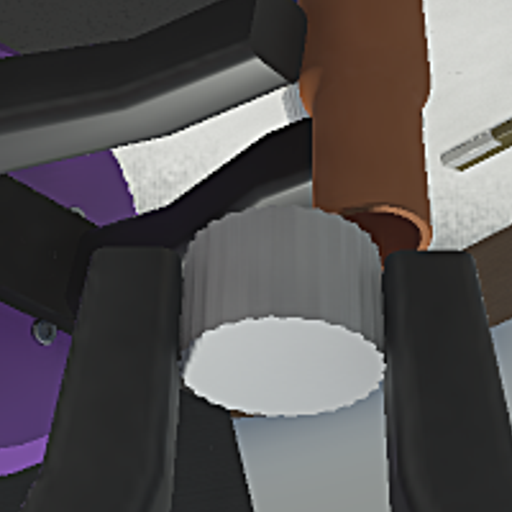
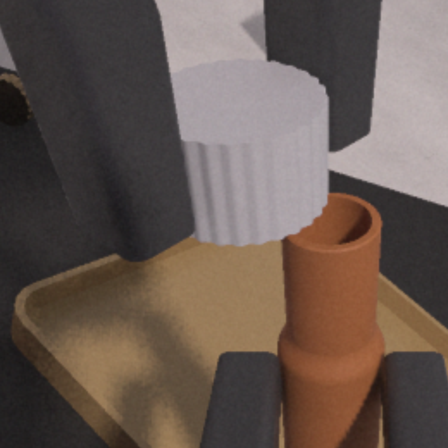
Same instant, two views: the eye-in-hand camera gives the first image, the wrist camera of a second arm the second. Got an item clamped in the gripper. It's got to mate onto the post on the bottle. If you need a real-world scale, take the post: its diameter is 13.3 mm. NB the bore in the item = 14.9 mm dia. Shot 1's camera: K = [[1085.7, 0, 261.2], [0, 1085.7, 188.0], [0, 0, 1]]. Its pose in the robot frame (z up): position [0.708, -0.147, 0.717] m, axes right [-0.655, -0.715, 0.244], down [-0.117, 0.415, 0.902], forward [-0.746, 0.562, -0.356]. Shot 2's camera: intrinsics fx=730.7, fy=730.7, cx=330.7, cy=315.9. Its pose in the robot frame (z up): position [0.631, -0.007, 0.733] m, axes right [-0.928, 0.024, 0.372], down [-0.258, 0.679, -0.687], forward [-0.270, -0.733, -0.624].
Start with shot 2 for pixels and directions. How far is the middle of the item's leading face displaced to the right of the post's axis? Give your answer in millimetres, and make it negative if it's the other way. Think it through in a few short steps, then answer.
Leading end at (244,195), post at (330,219)
Gap along the axis ≈ 6.5 mm
Pushed straight on, it lands at (248,238)
Its miss has a component of 83.0 px to the left
Scale that way ≈ 7.77 px/mm
Offset = 83.0 / 7.77 = 10.7 mm
So: -10.7

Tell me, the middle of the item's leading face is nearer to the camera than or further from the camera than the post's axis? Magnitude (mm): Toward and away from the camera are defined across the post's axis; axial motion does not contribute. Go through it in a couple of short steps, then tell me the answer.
Shot 2: leading end at (244,195), post at (330,219)
Shot 1: leading end at (282,263), post at (372,239)
Let g be the gap along the axis, d the offset away from shot 2's camera, and s the offset to the right in shot 2
s ≈ -10.7 mm
In shot 2 it looks 3.0 mm out along the axis: 0.82 g + 0.58 d + 0.04 s = 3.0
In shot 1 it looks 2.0 mm out along the axis: 0.82 g - 0.37 d + 0.43 s = 2.0
Solving: g = 6.5 mm, d = -3.3 mm
So: Nearer, 3.3 mm
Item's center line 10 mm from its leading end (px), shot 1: (282,347)
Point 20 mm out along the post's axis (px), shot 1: (381,403)
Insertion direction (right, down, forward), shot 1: [0.02, -0.79, 0.61]
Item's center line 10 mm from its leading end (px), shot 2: (236,119)
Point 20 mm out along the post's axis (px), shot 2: (330,73)
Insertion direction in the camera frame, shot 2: [0.00, 0.73, 0.68]
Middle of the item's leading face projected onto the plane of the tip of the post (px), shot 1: (283,212)
